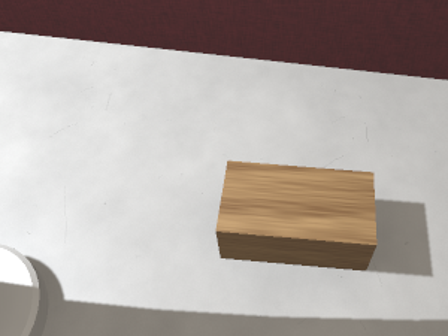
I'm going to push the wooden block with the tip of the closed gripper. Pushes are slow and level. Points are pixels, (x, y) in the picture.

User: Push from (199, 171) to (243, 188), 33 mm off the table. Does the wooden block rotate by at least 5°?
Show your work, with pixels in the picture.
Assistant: In the picture, it goes mostly right.
The center of mass is at (296, 215). Projected to the push's height, it's at (297, 208).
The push's line passes through the center of mass.
Pushing right, through the center of mass, slides it with almost no turn.
Answer: No.
